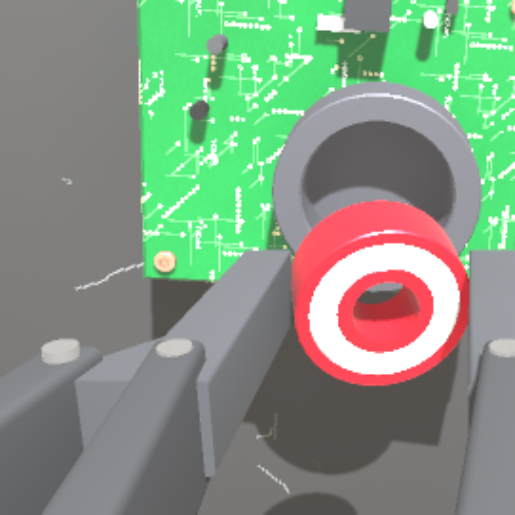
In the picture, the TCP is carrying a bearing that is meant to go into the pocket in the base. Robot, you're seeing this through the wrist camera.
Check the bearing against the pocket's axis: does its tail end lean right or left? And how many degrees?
right, 10.0 degrees
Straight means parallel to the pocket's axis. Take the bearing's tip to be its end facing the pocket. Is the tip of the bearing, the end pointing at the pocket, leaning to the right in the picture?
No
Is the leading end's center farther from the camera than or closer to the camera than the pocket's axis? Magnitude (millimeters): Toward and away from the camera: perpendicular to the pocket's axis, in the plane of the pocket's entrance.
farther, 8.6 mm
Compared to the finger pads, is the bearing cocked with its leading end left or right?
left
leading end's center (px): [374, 276]
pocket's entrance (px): [378, 197]
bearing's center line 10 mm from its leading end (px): [383, 302]
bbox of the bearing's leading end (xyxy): [290, 201, 455, 347]
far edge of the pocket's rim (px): [375, 267]
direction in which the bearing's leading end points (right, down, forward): [-0.25, -0.40, 0.88]
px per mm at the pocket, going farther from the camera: 4.3
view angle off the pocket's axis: 18.1 degrees
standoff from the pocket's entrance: 24.1 mm
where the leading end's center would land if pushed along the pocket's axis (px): [376, 233]
